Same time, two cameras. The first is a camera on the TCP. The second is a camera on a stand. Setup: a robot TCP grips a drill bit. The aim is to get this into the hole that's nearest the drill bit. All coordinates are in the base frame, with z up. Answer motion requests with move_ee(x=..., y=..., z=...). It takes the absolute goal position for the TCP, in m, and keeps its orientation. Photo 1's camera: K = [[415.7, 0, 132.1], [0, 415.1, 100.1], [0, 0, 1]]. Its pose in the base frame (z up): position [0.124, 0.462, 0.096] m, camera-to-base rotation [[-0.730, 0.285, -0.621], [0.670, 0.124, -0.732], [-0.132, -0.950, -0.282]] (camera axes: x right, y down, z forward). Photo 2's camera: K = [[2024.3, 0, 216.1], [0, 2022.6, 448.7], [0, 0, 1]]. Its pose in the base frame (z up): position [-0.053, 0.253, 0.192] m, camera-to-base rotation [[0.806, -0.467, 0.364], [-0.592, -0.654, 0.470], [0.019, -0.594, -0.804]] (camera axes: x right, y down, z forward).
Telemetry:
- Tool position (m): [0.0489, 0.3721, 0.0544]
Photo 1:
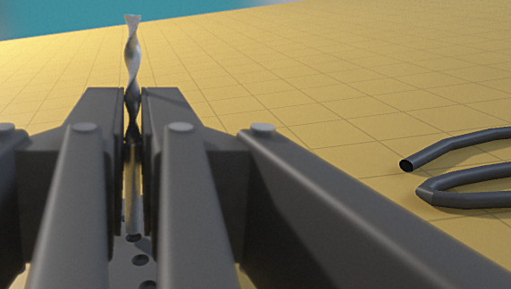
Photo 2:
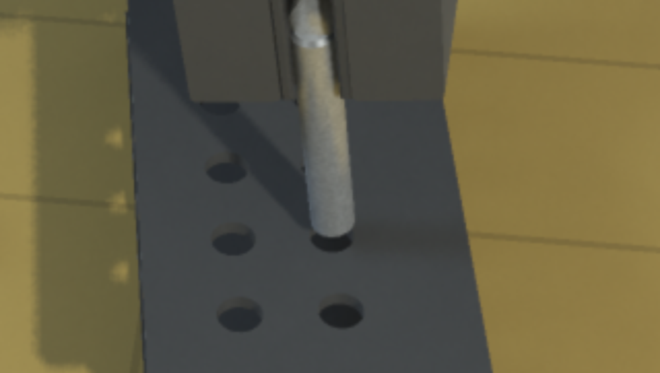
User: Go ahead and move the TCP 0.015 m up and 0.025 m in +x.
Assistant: move_ee(x=0.0739, y=0.3721, z=0.0694)

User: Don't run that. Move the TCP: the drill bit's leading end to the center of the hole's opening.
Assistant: move_ee(x=0.0489, y=0.3722, z=0.0522)
